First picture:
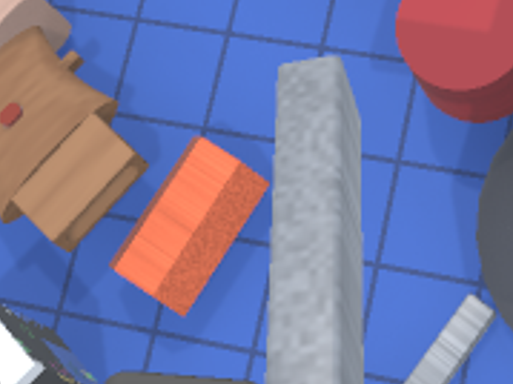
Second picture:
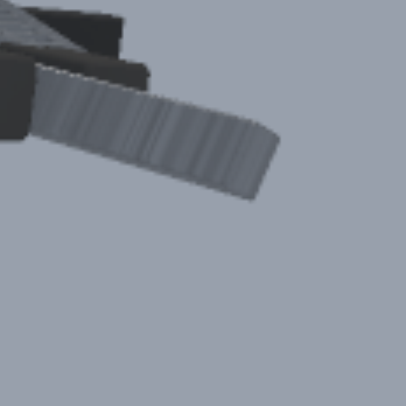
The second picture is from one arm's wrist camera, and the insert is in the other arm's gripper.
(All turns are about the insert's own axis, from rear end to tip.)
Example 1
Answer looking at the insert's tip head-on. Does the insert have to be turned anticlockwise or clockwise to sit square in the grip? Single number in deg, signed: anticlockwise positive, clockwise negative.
20.5

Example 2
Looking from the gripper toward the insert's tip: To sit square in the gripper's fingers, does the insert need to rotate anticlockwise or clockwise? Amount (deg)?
Clockwise, 20.5 degrees

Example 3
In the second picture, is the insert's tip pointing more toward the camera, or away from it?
Toward

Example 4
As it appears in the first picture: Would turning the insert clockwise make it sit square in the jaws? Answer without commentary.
Yes

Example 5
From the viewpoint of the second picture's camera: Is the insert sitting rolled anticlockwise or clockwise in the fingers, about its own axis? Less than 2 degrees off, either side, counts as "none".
Clockwise
